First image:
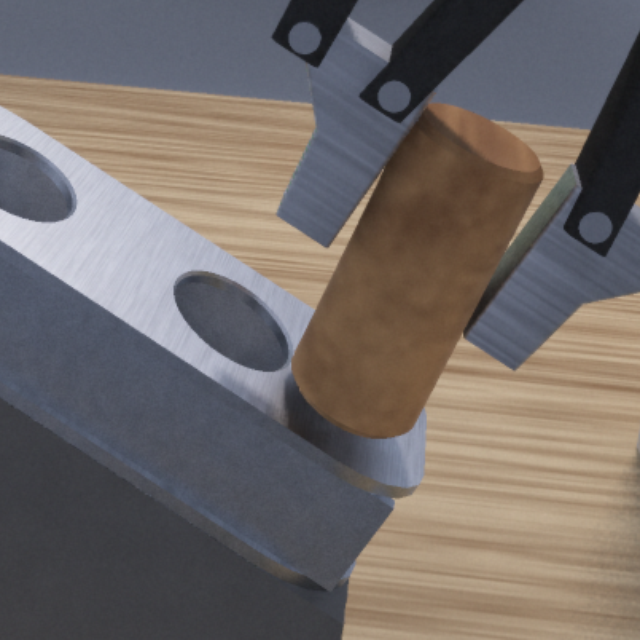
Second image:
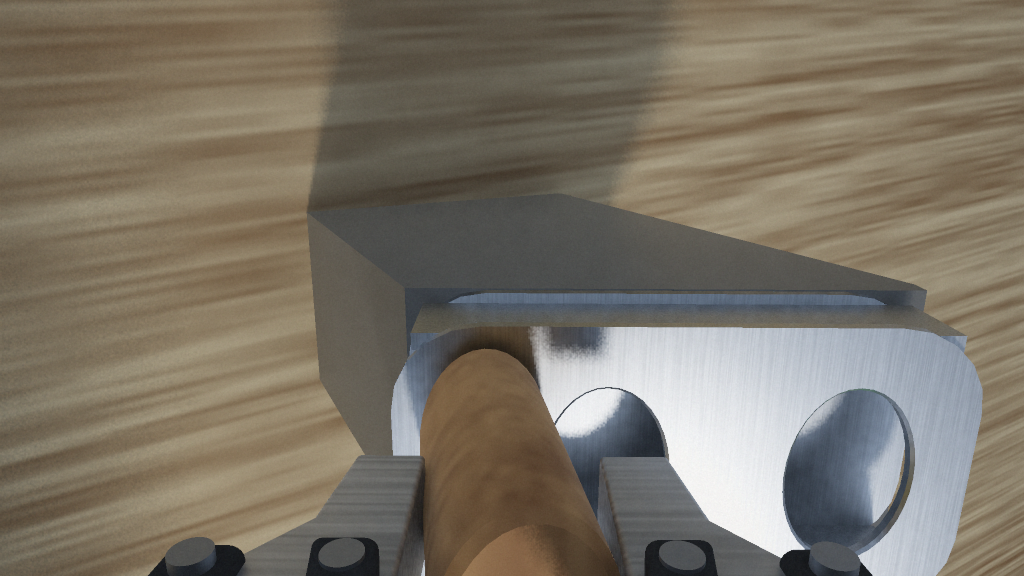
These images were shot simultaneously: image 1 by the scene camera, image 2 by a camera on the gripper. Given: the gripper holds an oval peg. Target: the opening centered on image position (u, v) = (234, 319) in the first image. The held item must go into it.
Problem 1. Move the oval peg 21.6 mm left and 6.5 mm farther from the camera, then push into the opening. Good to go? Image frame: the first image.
No. Tilt the oval peg's back end 9° right, pivoting on its leading end. Then make that move, and guide it straight in.
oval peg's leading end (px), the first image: (350, 394)
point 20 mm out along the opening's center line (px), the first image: (302, 219)
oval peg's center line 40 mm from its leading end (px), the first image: (466, 166)
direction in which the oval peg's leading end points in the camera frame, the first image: [-0.38, 0.87, 0.31]
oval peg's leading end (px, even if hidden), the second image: (484, 437)
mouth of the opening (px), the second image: (604, 476)
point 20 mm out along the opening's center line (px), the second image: (621, 550)
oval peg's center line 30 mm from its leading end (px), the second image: (510, 555)
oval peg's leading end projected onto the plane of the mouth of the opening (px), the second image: (484, 428)
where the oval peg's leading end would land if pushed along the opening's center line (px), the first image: (338, 410)
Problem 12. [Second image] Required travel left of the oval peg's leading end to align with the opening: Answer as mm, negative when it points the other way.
-19.7
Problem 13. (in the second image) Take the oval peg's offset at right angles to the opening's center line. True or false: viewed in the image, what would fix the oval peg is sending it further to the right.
True
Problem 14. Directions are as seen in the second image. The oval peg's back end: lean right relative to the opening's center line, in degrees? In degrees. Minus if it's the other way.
9
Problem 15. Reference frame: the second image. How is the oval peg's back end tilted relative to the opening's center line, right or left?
right
